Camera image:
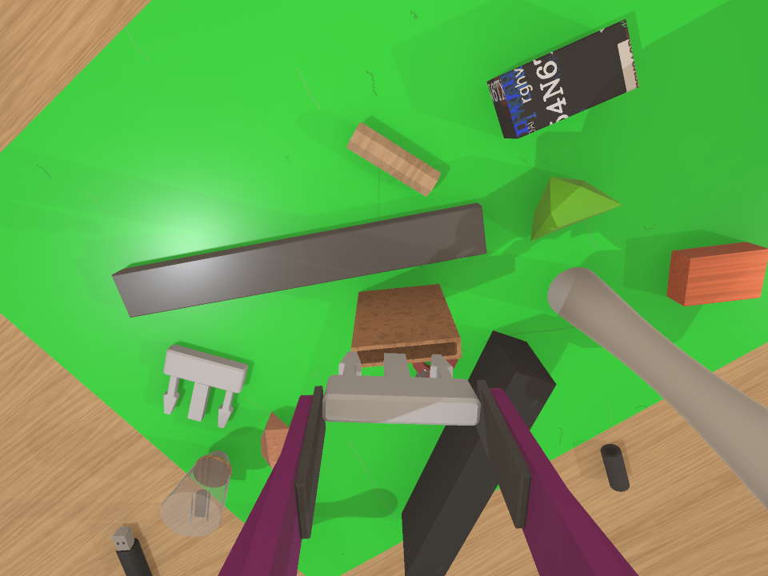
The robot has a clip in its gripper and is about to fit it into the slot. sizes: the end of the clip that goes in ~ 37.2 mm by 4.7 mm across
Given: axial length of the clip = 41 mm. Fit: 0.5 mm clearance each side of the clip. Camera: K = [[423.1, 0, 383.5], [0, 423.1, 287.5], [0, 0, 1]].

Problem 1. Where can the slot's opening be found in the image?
(406, 353)

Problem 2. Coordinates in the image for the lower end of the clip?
(394, 359)

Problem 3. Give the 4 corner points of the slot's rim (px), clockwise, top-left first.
(355, 351), (456, 341), (457, 355), (357, 364)

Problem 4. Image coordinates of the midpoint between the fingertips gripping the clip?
(400, 404)

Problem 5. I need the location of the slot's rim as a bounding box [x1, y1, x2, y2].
[355, 341, 457, 364]

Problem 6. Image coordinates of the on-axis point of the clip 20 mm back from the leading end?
(397, 381)

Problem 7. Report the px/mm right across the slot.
2.6

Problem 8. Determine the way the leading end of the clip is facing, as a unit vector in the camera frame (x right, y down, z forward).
[-0.02, -0.17, 0.99]

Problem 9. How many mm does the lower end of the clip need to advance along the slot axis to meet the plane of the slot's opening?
10.5 mm

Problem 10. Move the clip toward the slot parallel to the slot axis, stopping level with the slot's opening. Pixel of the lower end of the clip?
(393, 345)

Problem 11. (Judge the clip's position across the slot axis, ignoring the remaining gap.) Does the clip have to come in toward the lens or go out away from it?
out

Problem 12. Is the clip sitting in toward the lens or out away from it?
in

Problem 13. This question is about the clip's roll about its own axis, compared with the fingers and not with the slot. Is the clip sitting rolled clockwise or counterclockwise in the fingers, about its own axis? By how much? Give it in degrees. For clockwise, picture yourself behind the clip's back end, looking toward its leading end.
4° clockwise

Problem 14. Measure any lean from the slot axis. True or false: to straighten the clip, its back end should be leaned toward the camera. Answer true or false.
false

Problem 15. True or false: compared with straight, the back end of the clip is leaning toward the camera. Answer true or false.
true

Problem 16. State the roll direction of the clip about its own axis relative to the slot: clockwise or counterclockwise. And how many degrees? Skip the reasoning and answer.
8° clockwise

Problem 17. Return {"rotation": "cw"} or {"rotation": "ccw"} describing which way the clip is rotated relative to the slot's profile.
{"rotation": "cw"}
